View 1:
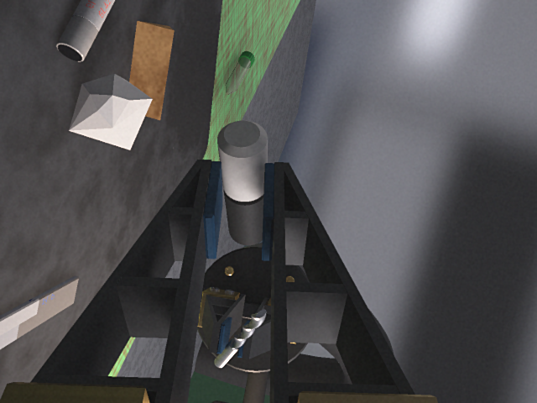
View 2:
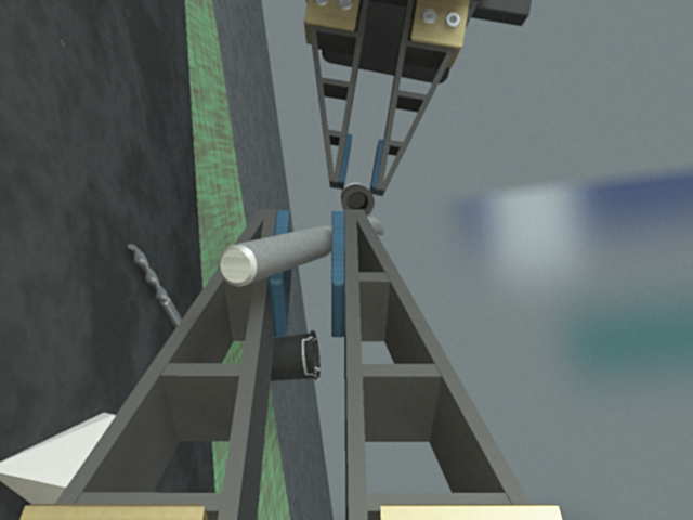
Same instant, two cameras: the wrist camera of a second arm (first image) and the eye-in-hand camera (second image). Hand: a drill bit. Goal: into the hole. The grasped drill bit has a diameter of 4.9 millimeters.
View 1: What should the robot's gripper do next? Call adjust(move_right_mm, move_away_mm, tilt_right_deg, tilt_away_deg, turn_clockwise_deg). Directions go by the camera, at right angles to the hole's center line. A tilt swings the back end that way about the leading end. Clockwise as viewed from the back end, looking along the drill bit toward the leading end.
adjust(-2.3, -1.0, 18, -3, 0)

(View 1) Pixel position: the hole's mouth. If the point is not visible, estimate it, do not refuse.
[248, 228]

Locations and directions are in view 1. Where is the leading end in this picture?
[261, 314]

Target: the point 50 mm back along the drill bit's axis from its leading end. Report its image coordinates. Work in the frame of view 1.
[227, 353]

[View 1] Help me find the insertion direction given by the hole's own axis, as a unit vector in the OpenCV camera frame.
[-0.01, -0.58, -0.82]

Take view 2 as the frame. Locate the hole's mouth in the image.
[358, 202]

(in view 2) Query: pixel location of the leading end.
[376, 225]

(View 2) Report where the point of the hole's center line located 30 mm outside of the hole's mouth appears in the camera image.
[362, 209]

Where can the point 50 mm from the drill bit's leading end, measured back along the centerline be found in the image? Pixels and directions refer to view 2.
[286, 251]

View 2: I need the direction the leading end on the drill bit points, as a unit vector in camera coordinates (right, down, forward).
[0.30, -0.13, 0.95]

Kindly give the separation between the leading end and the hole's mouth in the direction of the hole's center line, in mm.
58.0 mm

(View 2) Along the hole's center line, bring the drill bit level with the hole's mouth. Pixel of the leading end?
[364, 207]

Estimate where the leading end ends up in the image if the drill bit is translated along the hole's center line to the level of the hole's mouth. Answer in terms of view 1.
[257, 224]

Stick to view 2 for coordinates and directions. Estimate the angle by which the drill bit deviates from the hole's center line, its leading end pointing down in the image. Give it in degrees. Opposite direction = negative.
1.1

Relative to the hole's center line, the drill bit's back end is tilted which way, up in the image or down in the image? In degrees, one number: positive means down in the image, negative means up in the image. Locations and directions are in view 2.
-1.1

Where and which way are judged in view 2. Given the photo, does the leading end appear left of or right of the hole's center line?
right
